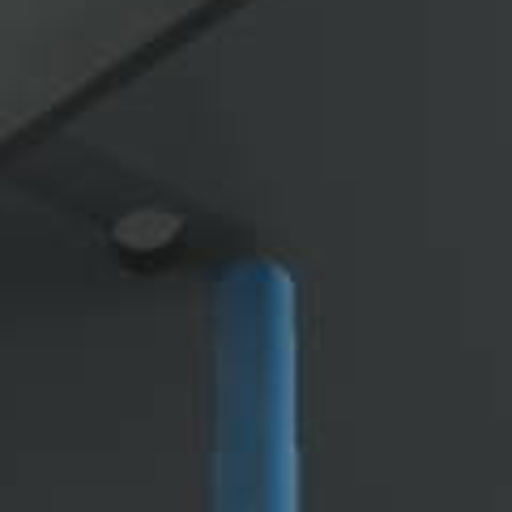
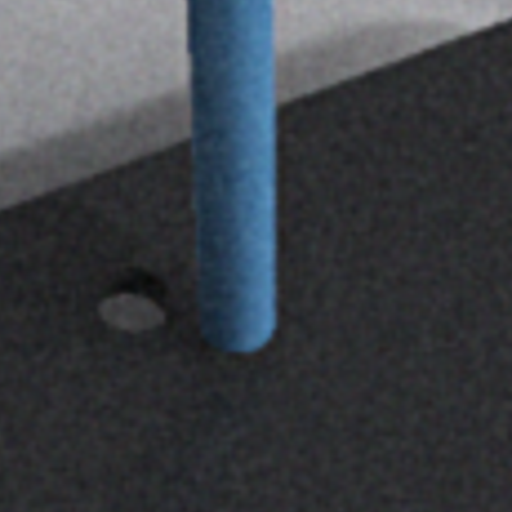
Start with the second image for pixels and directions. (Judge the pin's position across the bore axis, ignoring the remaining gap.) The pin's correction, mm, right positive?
-8.8 mm
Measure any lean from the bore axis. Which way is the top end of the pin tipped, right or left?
It's tipped left.
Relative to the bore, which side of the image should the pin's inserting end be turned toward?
Left
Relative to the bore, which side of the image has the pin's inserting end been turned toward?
Right
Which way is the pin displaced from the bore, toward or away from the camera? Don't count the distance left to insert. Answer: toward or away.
toward
